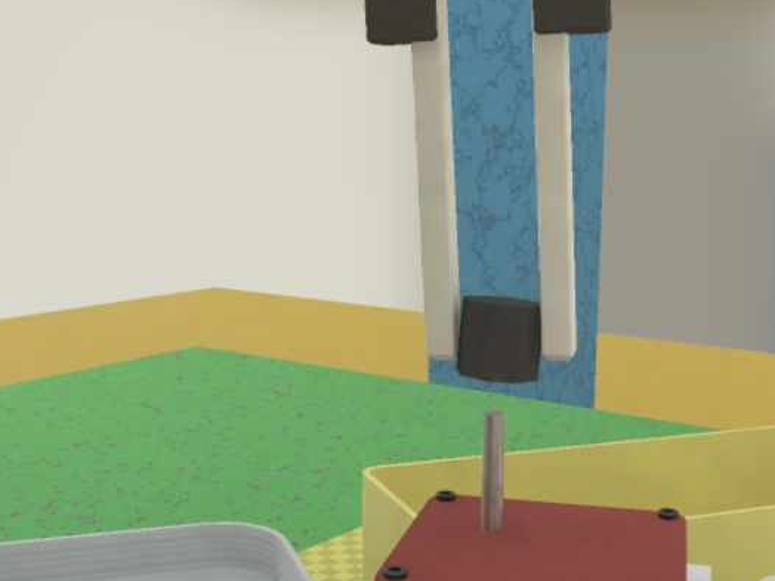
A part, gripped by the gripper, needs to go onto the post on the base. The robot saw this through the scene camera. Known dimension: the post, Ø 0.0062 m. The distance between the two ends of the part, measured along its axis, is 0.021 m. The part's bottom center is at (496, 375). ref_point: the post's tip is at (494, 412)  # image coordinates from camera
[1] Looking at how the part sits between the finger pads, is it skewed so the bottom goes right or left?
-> left
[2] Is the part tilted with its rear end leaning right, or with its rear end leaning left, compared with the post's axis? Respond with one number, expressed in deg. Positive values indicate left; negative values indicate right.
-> -5
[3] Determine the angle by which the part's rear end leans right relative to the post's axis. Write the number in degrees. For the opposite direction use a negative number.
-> 5
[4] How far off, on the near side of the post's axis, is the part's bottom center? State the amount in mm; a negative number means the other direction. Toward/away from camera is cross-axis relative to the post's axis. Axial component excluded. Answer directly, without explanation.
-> -2.5
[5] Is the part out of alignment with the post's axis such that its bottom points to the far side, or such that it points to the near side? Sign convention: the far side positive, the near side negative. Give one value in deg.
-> -2
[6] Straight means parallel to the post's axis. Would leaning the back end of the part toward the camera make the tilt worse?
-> No
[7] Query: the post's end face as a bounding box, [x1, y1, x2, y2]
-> [483, 410, 505, 415]
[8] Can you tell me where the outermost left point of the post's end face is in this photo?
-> (483, 412)
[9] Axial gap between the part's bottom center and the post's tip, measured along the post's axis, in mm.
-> 10.2 mm
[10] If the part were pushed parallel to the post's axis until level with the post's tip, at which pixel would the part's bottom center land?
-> (495, 410)
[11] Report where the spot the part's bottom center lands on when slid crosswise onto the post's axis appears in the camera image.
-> (494, 377)
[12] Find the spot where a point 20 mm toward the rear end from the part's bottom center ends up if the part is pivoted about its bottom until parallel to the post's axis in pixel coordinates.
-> (498, 305)
